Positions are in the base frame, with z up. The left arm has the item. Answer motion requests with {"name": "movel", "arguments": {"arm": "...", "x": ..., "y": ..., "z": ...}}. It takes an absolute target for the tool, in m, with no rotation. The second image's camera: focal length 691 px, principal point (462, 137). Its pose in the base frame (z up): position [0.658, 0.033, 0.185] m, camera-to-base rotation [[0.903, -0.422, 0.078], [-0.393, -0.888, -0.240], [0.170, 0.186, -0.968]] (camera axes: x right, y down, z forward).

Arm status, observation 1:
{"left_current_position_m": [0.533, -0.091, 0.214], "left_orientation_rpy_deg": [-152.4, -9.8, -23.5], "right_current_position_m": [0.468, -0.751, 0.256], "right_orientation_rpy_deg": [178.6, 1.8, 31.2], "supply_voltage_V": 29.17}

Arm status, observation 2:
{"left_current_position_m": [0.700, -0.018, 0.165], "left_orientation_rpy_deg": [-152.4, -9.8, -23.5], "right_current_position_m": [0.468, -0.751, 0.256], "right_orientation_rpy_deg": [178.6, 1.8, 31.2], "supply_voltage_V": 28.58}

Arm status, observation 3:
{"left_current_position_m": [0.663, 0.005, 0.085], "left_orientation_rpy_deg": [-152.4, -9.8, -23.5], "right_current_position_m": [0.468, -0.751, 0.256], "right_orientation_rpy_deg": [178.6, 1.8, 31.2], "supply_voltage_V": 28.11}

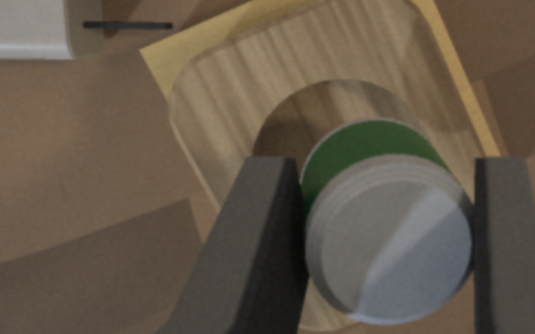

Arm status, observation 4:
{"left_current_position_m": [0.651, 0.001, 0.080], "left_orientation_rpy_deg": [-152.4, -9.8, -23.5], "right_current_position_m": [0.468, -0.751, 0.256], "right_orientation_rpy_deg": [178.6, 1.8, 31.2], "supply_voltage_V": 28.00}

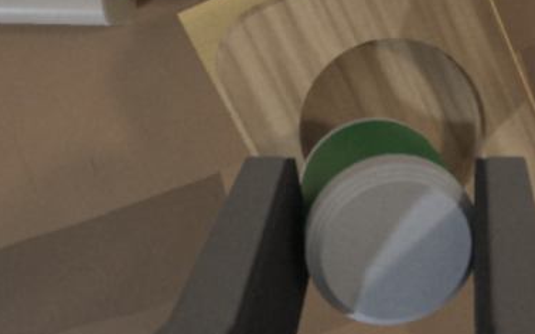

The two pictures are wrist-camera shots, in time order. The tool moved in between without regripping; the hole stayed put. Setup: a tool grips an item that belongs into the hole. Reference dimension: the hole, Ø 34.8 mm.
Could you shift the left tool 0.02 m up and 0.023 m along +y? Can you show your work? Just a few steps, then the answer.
Now at [0.651, 0.001, 0.080]
Move by [0.000, 0.023, 0.020]
x: 0.651 + 0.000 = 0.651
y: 0.001 + 0.023 = 0.024
z: 0.080 + 0.020 = 0.100
Final answer: {"name": "movel", "arguments": {"arm": "left", "x": 0.651, "y": 0.024, "z": 0.100}}
